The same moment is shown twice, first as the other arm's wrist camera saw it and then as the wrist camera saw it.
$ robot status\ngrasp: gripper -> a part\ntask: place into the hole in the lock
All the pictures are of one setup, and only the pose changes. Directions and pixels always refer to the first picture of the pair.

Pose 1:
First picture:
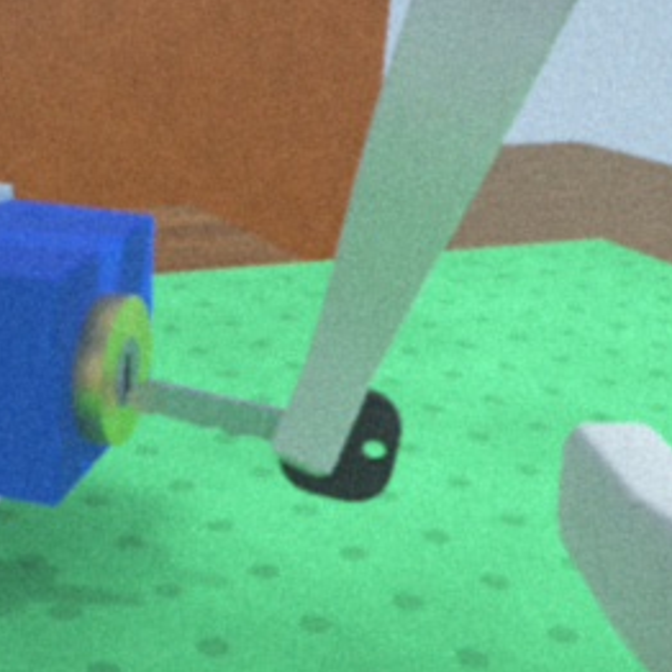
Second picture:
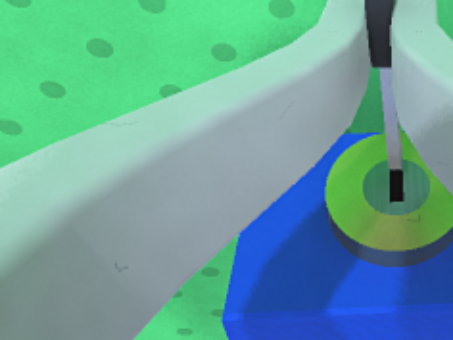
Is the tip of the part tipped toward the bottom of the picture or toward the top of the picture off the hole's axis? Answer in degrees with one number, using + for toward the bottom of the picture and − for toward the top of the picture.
-4
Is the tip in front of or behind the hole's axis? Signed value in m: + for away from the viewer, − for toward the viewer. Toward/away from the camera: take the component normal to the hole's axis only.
0.002
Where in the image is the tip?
(128, 394)
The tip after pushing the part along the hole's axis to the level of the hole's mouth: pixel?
(126, 394)

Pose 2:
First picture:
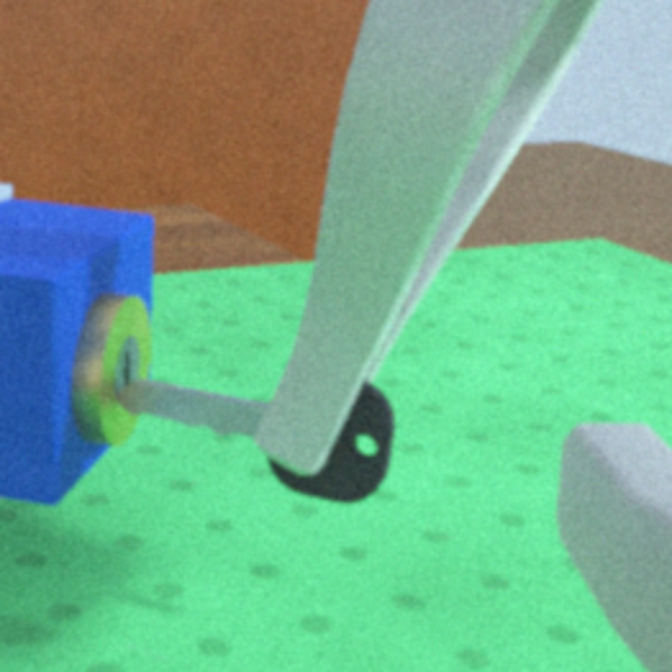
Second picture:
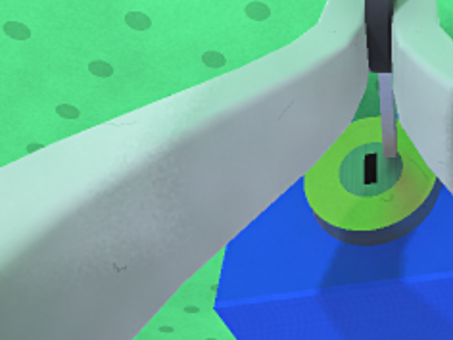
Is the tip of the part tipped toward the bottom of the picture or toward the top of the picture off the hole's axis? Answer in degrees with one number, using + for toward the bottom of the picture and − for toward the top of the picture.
-3
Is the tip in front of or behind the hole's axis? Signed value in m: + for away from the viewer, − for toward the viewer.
-0.003
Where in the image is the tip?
(120, 395)
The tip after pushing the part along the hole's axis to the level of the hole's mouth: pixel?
(118, 395)

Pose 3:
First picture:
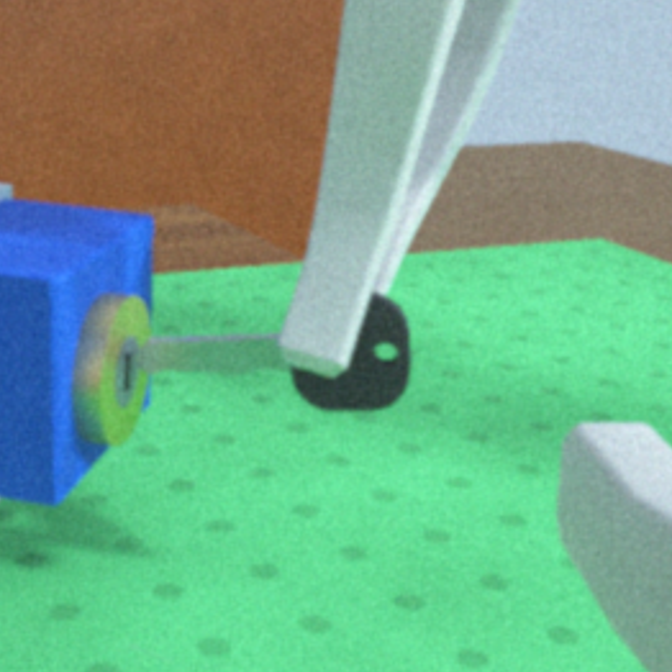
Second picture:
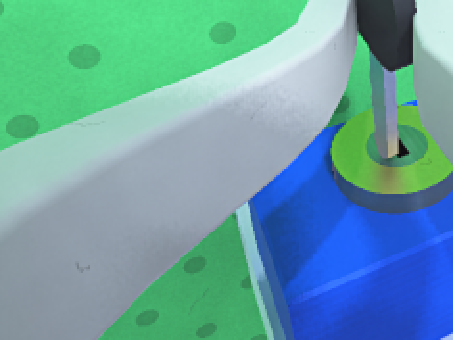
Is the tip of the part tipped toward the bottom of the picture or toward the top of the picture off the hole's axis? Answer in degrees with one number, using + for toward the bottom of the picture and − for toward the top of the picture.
9
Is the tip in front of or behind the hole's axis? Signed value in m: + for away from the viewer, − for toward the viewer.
0.002
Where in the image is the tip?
(135, 358)
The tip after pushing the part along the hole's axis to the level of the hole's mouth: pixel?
(133, 358)

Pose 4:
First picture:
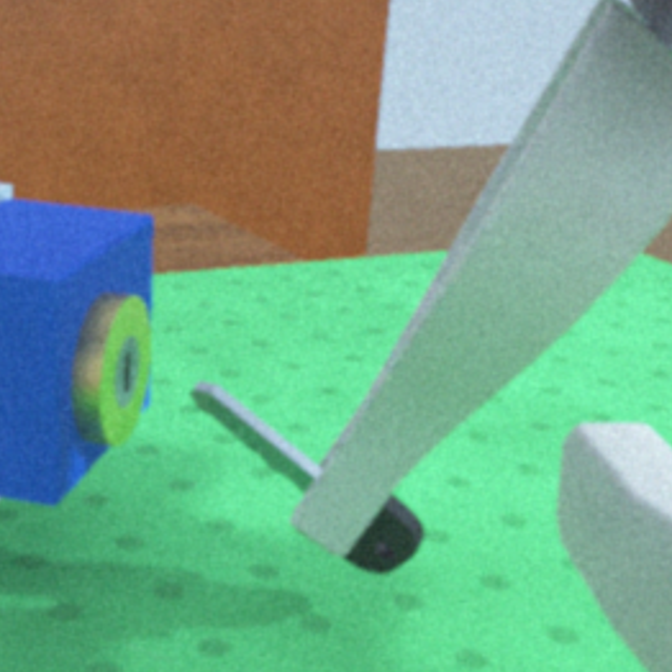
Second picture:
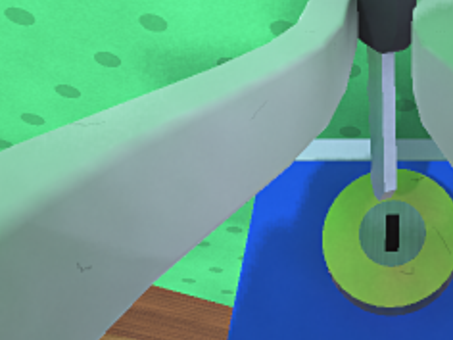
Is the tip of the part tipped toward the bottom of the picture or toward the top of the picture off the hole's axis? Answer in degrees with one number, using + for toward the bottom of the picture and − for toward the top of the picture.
-31
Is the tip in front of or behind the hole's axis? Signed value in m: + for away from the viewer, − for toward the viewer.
0.002
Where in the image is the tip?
(194, 387)
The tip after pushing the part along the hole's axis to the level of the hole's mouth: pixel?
(129, 377)
